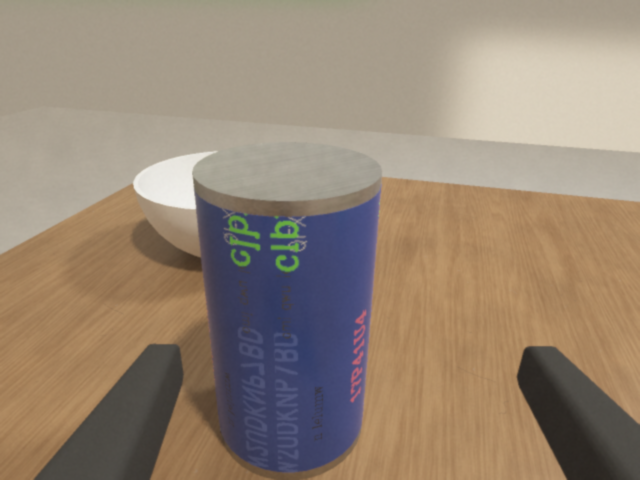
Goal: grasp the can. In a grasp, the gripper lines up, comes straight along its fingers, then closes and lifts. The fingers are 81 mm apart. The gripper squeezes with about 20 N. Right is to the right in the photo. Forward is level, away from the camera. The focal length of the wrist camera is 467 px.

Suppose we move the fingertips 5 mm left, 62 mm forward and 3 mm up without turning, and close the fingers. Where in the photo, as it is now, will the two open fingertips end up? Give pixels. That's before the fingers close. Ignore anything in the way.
(213, 235) and (441, 237)

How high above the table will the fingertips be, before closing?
100 mm

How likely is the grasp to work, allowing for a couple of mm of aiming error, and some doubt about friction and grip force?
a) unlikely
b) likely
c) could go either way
a

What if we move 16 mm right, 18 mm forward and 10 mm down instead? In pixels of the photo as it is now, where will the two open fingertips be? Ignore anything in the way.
(259, 347) and (544, 349)
